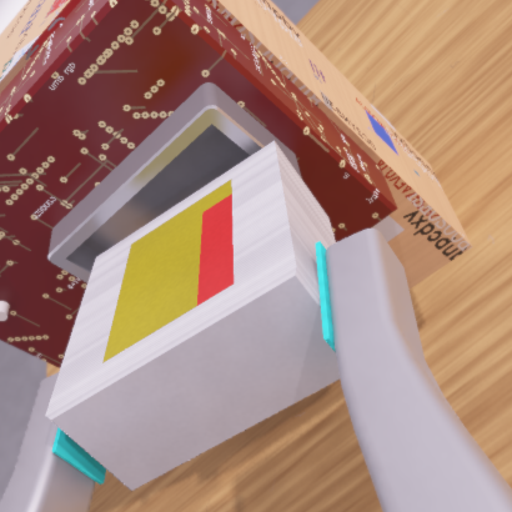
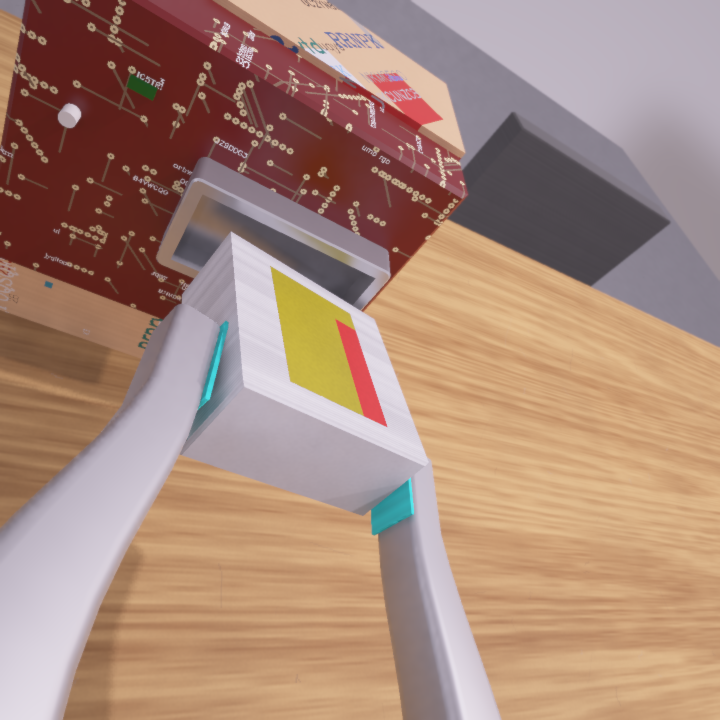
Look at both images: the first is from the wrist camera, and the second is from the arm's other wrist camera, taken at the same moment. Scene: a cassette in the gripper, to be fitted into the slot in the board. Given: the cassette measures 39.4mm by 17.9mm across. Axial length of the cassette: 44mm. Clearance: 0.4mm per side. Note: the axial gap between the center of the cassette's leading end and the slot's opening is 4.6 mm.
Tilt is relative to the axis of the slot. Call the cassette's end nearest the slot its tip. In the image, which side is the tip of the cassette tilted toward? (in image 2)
Left
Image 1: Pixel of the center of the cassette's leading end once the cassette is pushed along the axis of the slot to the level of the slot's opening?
(209, 220)
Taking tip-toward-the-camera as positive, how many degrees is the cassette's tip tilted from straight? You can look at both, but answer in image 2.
-9 degrees
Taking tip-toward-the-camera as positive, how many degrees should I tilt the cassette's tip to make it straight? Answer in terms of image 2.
9 degrees
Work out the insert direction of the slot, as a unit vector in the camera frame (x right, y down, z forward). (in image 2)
[-0.01, -0.75, 0.66]
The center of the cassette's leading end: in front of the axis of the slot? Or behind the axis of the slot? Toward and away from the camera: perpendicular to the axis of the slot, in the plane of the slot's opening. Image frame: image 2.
behind
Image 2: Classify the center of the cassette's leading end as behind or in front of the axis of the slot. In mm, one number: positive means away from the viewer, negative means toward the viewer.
6.4
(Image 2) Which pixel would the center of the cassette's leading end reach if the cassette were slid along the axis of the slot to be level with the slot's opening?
(285, 292)
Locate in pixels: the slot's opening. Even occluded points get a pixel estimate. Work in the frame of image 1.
(172, 222)
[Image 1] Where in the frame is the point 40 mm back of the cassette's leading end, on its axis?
(206, 375)
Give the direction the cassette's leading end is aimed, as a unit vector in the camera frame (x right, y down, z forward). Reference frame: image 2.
[-0.20, -0.65, 0.73]
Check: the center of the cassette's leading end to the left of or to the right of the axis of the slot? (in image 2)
right
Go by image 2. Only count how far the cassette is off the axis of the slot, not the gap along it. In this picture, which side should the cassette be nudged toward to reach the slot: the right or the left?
It should be nudged toward the left.
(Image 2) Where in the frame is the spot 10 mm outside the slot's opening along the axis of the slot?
(271, 300)
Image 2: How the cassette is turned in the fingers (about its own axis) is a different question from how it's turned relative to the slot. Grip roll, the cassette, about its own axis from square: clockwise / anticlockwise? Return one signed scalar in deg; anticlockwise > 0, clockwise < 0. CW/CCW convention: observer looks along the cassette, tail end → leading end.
2
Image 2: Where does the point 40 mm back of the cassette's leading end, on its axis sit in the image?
(309, 444)
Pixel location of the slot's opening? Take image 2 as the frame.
(275, 269)
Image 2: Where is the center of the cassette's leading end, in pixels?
(283, 306)
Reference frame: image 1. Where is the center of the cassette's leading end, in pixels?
(211, 236)
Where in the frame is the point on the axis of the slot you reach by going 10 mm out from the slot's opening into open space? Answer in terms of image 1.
(174, 258)
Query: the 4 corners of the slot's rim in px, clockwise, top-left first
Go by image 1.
(65, 258), (211, 123), (285, 184), (141, 302)
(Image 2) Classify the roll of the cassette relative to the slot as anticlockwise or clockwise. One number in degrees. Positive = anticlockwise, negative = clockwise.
-10
